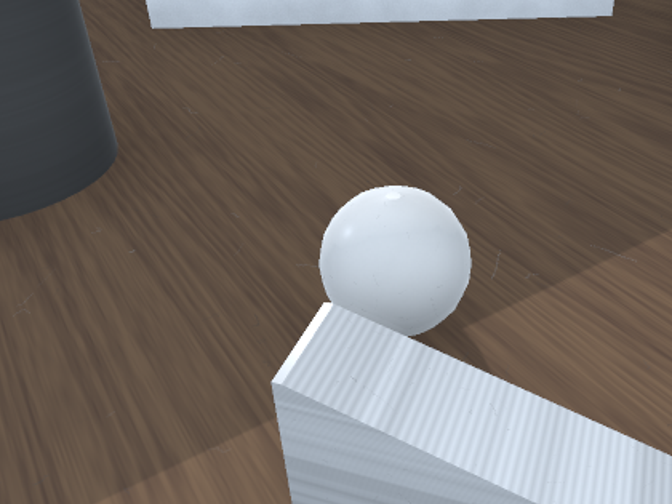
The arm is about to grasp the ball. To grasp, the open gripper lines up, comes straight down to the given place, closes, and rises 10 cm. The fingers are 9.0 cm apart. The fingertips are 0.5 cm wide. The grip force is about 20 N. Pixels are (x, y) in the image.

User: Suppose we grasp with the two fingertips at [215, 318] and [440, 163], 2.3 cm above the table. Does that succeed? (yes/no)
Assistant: no
